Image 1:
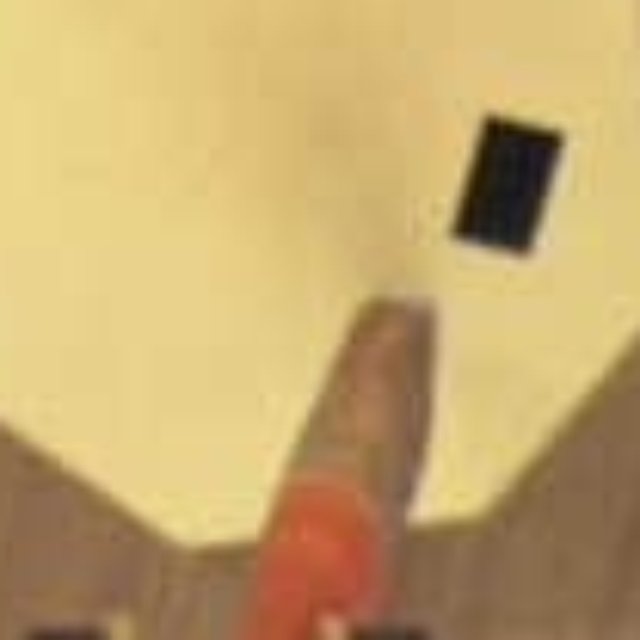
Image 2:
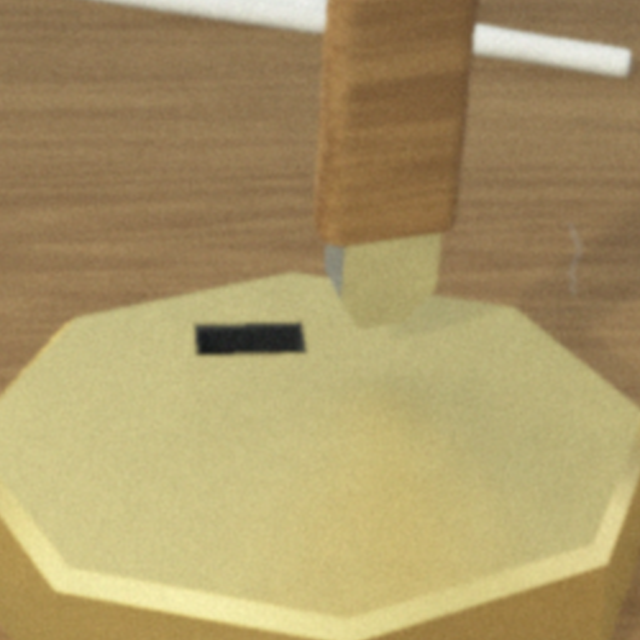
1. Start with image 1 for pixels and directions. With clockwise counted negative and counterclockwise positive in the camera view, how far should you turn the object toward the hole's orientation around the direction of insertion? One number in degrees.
-13°
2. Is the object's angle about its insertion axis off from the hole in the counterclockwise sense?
Yes.
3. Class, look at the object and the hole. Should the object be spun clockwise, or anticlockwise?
clockwise
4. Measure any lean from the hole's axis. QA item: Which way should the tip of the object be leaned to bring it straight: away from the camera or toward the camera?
The tip should be leaned 5° toward the camera.
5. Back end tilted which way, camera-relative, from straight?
Toward the camera.
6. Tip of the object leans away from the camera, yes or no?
Yes
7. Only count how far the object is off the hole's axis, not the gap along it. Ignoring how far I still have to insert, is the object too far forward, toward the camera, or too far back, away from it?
It's too far back.
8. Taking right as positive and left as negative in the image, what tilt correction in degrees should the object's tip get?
-10°
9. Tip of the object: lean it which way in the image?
Left
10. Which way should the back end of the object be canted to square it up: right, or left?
It should be canted right.
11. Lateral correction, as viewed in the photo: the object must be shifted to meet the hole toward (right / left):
Right
